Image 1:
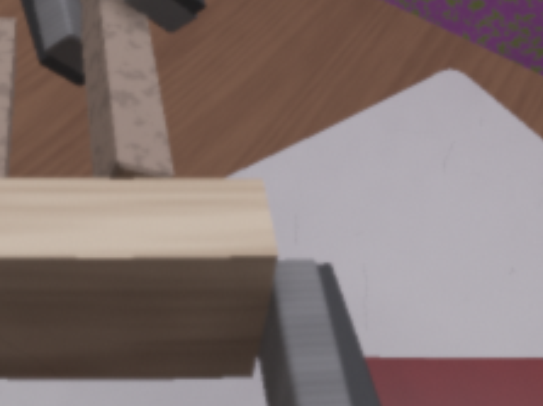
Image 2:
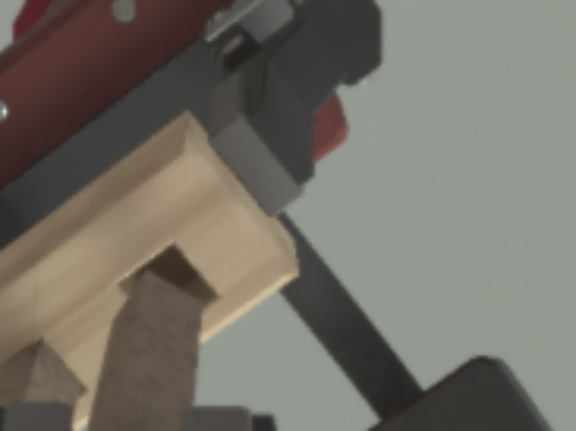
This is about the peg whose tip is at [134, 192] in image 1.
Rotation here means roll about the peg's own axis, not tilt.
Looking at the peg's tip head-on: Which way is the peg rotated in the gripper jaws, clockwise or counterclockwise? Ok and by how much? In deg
29 degrees counterclockwise
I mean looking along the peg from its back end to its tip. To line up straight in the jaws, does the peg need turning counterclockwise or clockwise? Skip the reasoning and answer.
counterclockwise
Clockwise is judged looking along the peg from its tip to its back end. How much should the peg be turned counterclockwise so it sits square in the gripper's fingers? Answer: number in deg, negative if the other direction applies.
-29
